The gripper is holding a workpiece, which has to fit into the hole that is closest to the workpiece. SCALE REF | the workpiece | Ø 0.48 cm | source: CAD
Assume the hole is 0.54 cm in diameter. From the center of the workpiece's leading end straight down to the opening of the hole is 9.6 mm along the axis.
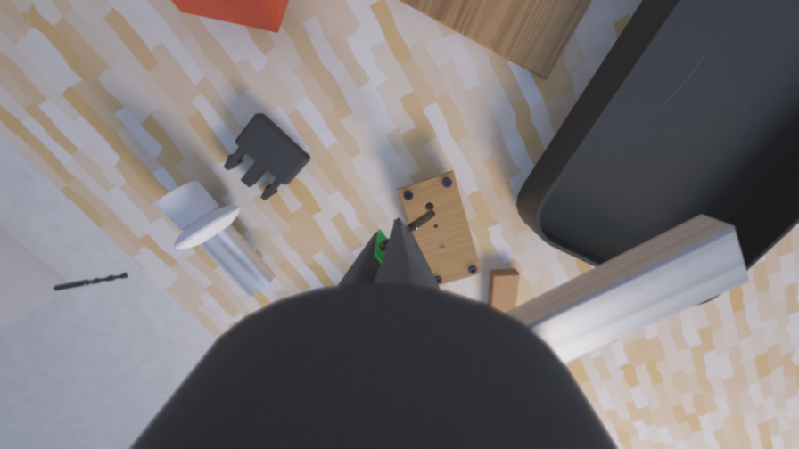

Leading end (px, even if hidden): x=431, y=213

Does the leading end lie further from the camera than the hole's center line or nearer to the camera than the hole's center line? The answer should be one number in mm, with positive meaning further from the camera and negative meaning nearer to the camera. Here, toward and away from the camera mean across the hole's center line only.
1

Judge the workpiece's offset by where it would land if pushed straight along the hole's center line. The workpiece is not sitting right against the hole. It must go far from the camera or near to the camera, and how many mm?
Near to the camera, by 1 mm.
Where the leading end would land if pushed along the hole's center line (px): x=430, y=208
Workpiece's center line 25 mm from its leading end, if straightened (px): x=436, y=230
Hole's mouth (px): x=429, y=206

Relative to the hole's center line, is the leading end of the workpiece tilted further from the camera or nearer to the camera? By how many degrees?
11° further

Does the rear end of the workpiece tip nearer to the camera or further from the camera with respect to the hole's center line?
Nearer

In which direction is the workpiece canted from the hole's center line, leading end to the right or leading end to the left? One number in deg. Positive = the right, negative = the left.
25

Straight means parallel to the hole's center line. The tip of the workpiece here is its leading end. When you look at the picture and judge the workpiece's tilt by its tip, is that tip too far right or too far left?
The tip is too far right.
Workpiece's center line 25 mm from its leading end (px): x=414, y=225
